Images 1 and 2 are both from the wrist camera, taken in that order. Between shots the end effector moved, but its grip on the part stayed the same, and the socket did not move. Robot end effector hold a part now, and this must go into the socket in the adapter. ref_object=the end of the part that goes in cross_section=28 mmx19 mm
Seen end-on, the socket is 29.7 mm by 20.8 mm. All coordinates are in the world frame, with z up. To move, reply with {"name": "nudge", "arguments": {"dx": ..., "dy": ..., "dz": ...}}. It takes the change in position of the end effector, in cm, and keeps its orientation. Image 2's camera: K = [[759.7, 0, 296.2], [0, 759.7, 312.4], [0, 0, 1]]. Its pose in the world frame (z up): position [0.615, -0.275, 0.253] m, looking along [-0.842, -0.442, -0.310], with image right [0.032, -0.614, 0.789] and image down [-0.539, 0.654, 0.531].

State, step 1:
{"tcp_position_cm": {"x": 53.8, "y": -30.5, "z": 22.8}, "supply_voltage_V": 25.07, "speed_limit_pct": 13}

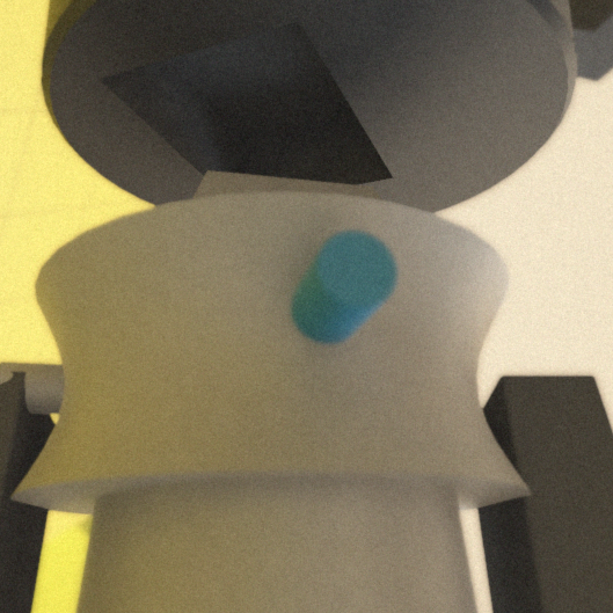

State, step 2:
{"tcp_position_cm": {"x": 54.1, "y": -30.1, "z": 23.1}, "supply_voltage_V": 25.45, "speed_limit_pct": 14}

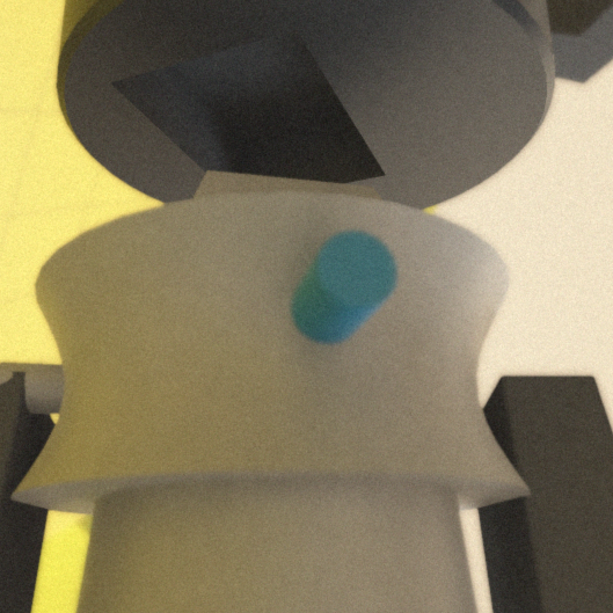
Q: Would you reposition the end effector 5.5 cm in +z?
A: {"name": "nudge", "arguments": {"dx": 0.0, "dy": 0.0, "dz": 5.5}}
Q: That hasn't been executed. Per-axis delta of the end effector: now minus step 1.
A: {"x": 0.3, "y": 0.4, "z": 0.3}
